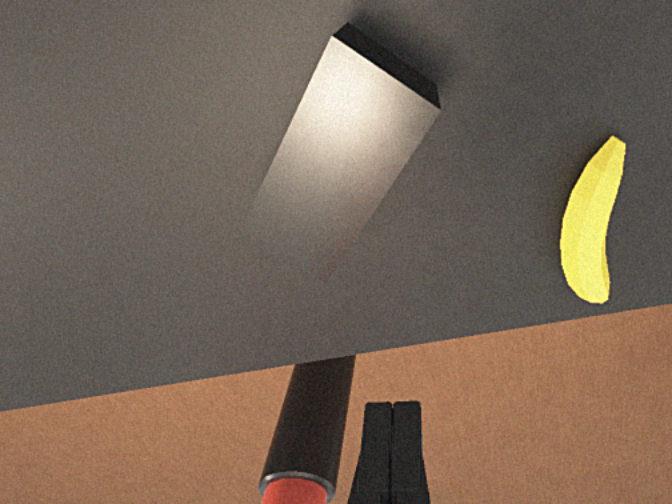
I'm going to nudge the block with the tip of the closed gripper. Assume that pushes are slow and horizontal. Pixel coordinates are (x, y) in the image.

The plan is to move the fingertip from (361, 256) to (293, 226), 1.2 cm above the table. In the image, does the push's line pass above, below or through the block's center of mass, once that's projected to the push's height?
Below it

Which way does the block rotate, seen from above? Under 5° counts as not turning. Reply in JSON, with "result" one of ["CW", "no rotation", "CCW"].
{"result": "CW"}
